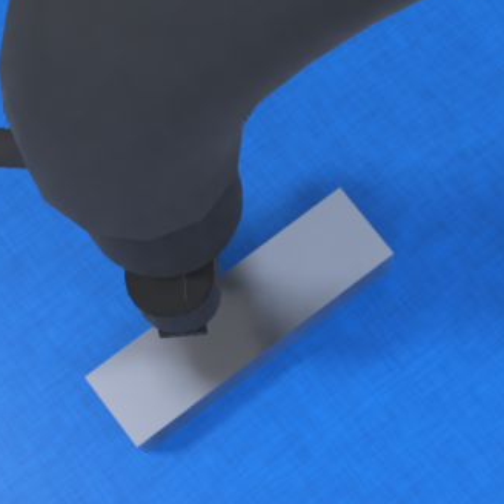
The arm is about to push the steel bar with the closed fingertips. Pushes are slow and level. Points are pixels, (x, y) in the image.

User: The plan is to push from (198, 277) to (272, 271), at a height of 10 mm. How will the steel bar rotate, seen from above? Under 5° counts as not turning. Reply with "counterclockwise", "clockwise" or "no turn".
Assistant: clockwise
